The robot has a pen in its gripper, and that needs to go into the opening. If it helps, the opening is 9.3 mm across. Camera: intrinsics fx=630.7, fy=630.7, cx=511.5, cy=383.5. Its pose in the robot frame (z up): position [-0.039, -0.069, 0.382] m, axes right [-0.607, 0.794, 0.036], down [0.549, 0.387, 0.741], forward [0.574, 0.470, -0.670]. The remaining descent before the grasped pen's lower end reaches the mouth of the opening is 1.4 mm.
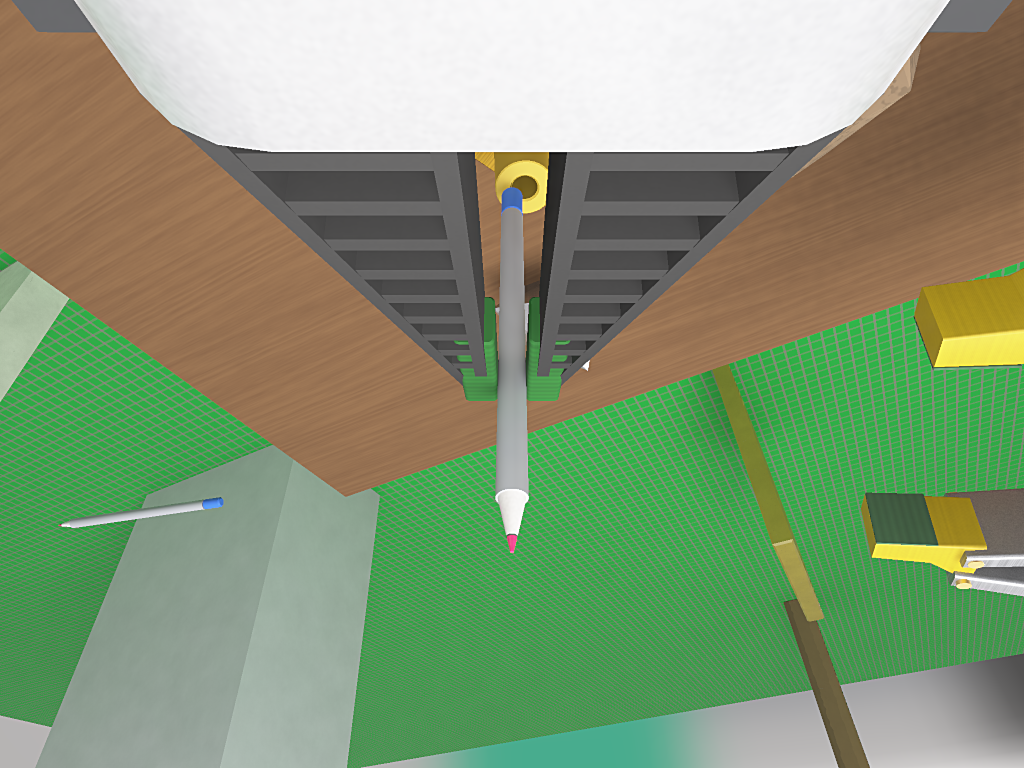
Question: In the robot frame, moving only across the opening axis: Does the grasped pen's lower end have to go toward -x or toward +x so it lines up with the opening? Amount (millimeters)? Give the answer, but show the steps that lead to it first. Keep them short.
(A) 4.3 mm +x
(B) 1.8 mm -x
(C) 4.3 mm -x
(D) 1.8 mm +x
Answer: Move to the right ≈ 4.8 mm, along [-0.67, 0.74, 0.00]
Move away from the viewer ≈ -1.4 mm, along [0.74, 0.67, 0.00]
x: 4.8 × -0.67 + -1.4 × 0.74 = -4.3 mm
Final answer: C
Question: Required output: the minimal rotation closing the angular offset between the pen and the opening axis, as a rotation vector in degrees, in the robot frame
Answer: [-2, -1, 0]
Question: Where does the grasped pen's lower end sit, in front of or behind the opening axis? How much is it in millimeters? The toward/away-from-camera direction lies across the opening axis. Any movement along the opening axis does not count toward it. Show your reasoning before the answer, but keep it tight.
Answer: Leading end at [511, 195], opening at [524, 188]
Gap along the axis ≈ 1.4 mm
Pushed straight in, it lands at [511, 193]
Its miss has a component of 3.5 px away from the viewer
Scale that way ≈ 2.48 px/mm
Offset = 3.5 / 2.48 = 1.4 mm
Final answer: behind, 1.4 mm
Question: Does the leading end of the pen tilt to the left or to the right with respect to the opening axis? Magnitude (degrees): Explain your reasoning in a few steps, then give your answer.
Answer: Leading end at [511, 195]
50 mm back along its center line: [511, 282]
If it were straight, that would be at [517, 283]
The difference has a component of 5.8 px to the left
At about 3.26 px/mm, that's 5.8 / 3.26 = 1.8 mm
Its back end leans asin(1.8 / 50) = 2° that way, so its leading end points to the right
Final answer: right, 2°
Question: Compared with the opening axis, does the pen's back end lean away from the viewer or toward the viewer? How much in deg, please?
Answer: 0°
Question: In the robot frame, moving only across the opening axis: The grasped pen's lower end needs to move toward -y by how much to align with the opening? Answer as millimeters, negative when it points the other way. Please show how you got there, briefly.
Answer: Move to the right ≈ 4.8 mm, along [-0.67, 0.74, 0.00]
Move away from the viewer ≈ -1.4 mm, along [0.74, 0.67, 0.00]
y: 4.8 × 0.74 + -1.4 × 0.67 = 2.6 mm
Final answer: -2.6
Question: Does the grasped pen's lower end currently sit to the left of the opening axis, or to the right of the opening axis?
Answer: left
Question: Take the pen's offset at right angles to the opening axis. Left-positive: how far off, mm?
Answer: 4.8 mm
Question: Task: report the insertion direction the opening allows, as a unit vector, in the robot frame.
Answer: [0.00, 0.00, -1.00]
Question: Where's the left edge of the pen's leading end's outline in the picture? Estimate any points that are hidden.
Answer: [504, 195]
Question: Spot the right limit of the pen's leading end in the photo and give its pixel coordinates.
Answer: [519, 194]
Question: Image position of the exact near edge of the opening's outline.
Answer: [523, 176]
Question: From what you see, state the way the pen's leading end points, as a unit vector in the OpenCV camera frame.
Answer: [0.00, -0.74, 0.67]
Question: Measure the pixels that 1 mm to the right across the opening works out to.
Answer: 2.8
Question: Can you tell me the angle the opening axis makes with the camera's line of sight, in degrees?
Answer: 31°
